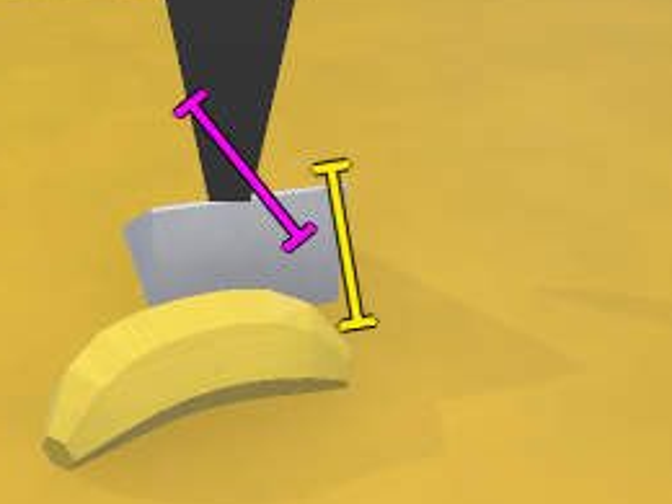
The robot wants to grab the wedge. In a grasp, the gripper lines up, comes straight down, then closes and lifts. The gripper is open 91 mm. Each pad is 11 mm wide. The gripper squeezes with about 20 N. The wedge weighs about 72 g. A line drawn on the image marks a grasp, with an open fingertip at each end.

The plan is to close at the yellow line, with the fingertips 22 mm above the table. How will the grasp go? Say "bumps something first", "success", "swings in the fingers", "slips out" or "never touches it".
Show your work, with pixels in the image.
Open fingertips: [357, 323] and [331, 167]
Way in: clear.
The fingers overlap it by 20 mm from their tips.
They meet a corner or a slope.
That's too steep for friction to hold.
Answer: slips out
